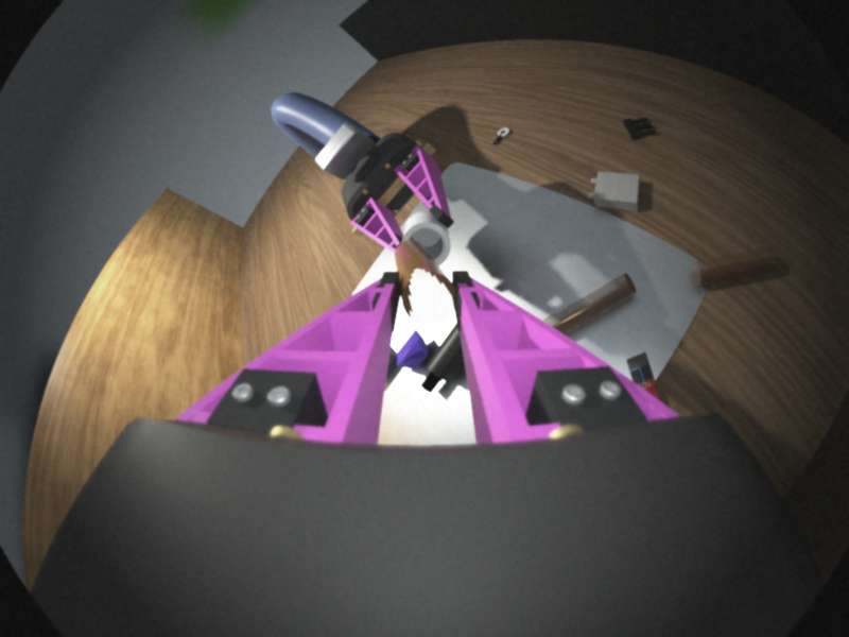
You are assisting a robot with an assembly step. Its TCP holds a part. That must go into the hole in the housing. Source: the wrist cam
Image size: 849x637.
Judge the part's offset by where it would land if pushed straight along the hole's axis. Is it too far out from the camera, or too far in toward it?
Too far out from the camera, 6.7 mm.
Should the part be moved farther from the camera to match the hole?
No
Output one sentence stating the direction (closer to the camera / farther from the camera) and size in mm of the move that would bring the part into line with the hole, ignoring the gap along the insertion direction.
Move it 6.7 mm closer to the camera.
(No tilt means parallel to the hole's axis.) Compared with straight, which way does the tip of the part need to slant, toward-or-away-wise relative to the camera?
Toward the camera
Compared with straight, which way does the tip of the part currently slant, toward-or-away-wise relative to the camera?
Away from the camera
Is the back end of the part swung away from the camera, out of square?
No
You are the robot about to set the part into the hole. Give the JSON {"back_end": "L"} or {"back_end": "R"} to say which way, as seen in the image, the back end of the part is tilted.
{"back_end": "R"}
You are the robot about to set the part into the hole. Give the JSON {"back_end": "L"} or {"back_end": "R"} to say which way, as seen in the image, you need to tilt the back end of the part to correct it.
{"back_end": "L"}
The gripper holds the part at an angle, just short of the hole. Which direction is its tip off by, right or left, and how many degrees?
Left, 7 degrees
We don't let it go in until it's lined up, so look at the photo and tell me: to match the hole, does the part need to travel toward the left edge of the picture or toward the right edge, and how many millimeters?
Toward the right edge, 10.2 mm
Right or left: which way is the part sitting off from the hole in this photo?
left
